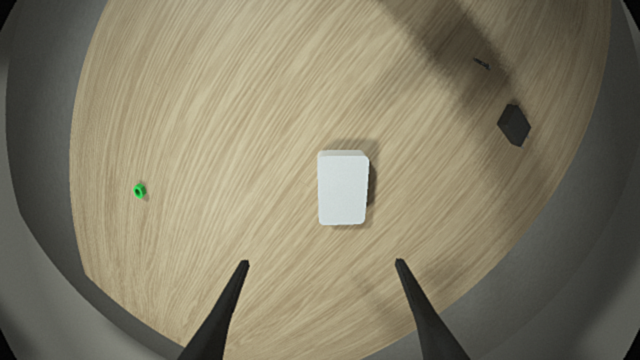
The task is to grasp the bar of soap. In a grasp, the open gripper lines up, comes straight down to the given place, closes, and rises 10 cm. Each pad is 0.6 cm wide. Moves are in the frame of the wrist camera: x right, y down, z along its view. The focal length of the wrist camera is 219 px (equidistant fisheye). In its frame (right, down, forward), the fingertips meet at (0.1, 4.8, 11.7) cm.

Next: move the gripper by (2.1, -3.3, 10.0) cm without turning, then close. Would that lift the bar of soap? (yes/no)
no

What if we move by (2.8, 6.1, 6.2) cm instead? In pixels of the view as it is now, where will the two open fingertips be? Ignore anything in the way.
(305, 300) and (396, 295)

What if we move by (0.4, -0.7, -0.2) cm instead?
(253, 253) and (403, 250)

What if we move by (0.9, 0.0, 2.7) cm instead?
(273, 249) and (395, 247)

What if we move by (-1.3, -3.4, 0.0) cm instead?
(225, 204) and (376, 204)

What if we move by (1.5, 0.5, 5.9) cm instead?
(288, 244) and (389, 241)

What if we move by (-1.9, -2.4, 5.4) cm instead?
(246, 209) and (351, 209)

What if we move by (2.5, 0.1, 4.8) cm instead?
(298, 243) and (404, 239)

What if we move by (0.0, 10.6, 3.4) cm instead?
(273, 351) and (369, 351)
